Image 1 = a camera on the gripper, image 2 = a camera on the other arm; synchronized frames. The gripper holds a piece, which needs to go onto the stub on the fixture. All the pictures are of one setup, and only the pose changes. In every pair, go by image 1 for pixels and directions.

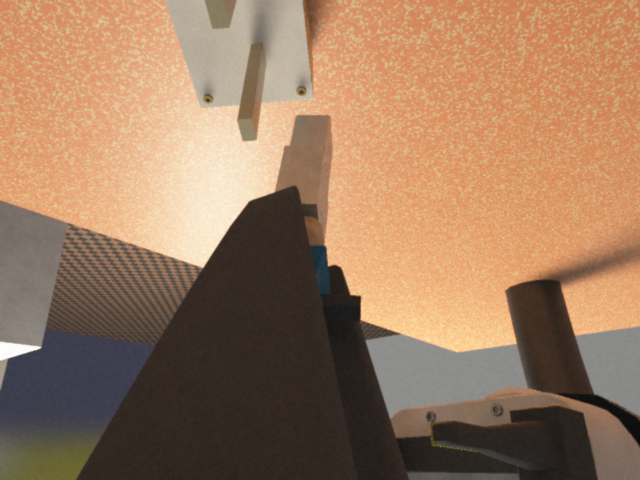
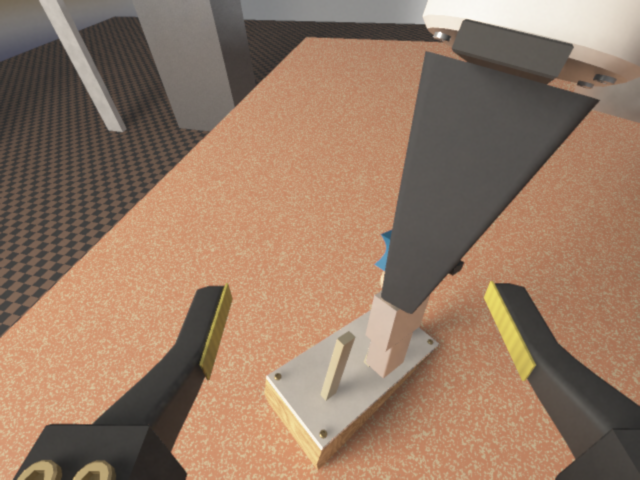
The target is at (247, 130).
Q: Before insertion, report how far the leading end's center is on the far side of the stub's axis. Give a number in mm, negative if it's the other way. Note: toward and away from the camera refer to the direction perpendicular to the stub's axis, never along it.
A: -6.4
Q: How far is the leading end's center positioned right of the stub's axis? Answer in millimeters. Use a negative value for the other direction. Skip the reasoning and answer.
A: +25.6
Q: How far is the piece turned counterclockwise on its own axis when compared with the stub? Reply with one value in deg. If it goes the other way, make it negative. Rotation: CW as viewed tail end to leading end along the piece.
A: -1
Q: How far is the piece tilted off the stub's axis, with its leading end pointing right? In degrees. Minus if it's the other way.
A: +6
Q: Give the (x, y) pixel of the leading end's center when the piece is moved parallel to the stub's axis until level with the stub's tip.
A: (314, 123)
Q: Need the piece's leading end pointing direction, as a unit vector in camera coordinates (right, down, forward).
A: [0.09, -0.77, 0.63]

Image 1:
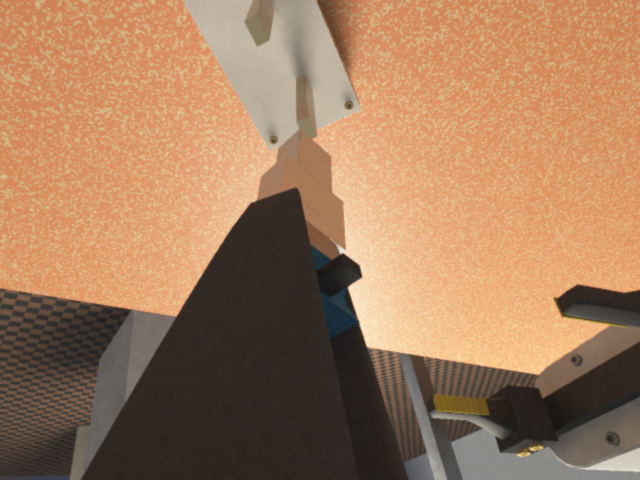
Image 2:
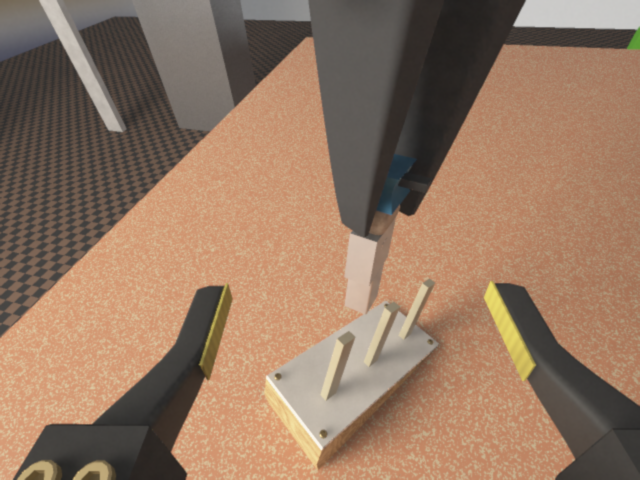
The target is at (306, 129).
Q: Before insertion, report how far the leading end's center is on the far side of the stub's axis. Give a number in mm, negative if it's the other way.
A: -2.8
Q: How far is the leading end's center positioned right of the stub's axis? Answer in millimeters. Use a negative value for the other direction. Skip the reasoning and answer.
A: -1.4
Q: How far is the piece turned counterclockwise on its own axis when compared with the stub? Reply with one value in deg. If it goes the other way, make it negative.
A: +20
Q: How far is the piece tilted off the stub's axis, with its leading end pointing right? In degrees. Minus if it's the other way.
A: +3
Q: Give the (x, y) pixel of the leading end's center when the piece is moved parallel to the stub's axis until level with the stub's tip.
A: (303, 123)
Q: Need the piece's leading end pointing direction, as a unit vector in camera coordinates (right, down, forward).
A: [0.00, -0.68, 0.74]

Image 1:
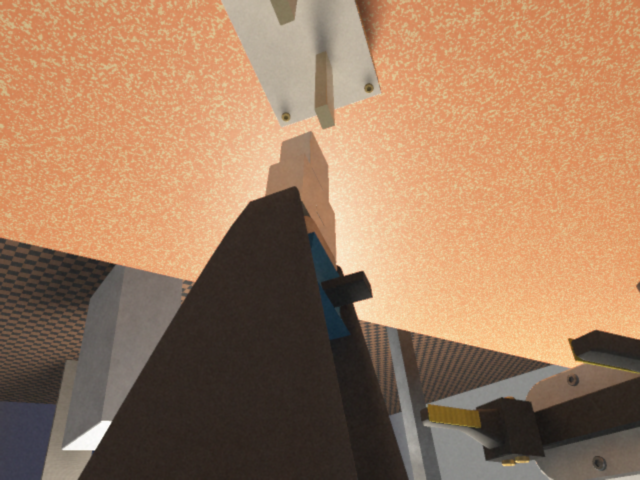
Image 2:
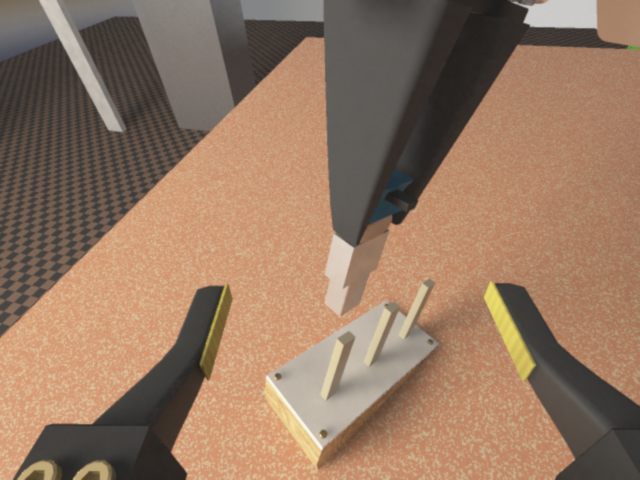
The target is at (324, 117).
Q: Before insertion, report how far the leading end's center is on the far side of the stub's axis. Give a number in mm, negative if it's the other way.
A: +4.4
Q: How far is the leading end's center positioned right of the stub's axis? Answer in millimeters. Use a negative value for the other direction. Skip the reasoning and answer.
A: -7.4
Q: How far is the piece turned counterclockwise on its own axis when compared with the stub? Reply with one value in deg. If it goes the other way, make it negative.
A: +2
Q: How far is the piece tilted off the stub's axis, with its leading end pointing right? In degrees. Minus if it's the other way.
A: 0
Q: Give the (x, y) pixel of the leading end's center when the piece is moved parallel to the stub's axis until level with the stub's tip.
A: (306, 126)
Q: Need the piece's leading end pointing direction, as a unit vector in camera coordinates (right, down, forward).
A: [0.00, -0.68, 0.74]

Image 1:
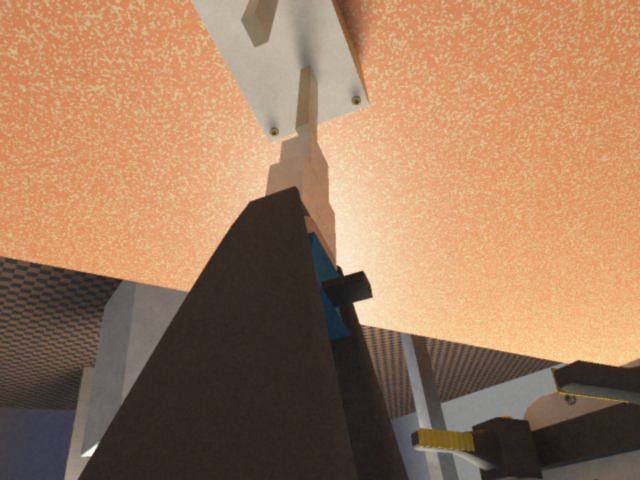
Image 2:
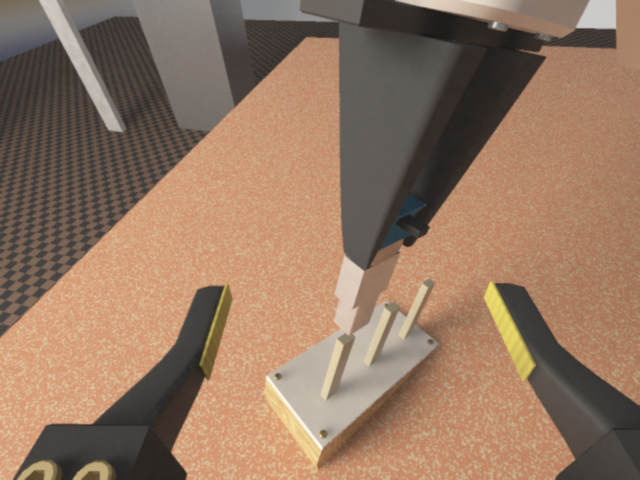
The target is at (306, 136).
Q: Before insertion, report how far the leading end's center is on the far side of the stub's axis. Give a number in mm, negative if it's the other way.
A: 0.0
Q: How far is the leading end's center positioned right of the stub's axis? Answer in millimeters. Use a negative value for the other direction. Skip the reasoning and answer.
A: 0.0
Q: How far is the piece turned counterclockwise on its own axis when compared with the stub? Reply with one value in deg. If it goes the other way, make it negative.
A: 0
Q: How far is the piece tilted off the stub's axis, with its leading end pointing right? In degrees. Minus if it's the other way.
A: 0
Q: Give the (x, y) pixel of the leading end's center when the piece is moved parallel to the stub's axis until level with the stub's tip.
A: (306, 136)
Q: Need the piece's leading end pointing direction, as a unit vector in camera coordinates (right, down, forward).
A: [0.00, -0.68, 0.74]
